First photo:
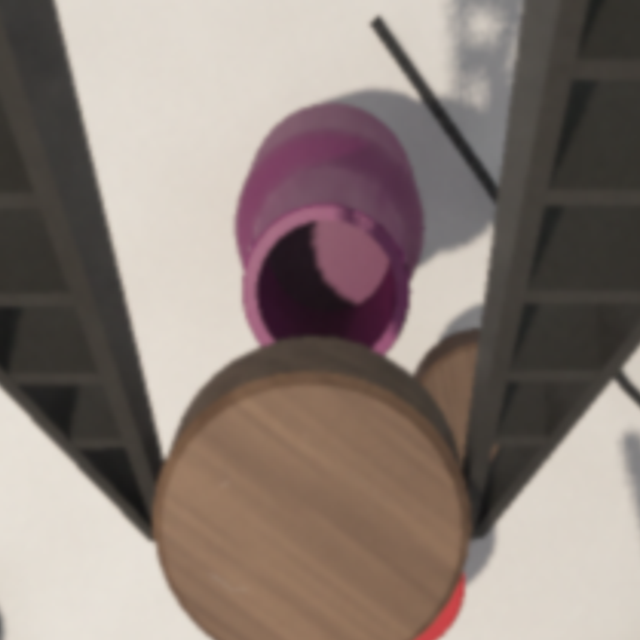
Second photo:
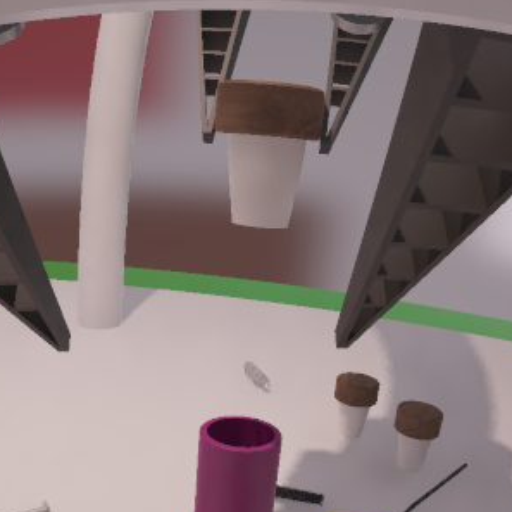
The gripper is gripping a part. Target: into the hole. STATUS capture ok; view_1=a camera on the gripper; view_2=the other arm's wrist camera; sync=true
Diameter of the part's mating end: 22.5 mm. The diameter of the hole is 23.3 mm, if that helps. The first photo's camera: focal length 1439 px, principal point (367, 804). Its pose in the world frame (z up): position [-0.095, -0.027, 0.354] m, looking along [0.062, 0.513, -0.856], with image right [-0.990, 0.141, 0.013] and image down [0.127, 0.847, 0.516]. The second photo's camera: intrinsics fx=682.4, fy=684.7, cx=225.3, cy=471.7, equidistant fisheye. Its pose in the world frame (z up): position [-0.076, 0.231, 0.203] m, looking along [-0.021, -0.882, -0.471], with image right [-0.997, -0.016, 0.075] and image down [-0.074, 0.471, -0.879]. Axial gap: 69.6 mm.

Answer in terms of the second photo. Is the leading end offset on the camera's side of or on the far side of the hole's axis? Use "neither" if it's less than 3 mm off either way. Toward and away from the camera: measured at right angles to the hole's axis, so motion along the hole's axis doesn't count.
neither
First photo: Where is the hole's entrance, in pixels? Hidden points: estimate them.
(326, 294)
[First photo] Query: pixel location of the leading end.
(319, 413)
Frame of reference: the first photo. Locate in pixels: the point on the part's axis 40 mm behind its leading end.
(312, 526)
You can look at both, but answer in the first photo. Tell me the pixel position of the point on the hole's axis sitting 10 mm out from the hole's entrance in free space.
(325, 308)
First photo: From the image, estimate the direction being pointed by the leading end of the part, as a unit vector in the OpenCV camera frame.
[-0.01, -0.51, 0.86]
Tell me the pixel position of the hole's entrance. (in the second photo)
(241, 432)
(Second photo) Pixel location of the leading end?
(259, 223)
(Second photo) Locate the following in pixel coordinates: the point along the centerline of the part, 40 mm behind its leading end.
(271, 93)
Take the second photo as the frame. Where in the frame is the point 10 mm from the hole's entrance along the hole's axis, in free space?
(243, 404)
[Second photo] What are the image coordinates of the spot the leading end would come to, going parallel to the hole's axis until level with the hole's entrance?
(240, 431)
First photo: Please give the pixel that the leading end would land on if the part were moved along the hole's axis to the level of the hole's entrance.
(325, 293)
